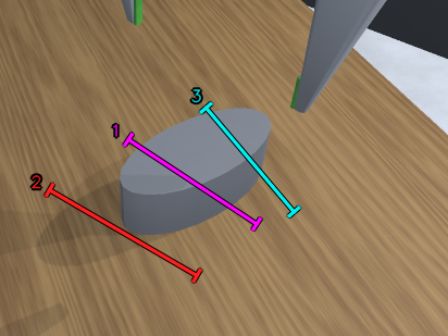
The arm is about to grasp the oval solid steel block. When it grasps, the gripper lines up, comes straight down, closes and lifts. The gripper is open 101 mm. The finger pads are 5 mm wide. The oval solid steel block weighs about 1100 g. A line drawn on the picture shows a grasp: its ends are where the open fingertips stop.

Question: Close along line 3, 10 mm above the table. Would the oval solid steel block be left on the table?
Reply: Yes
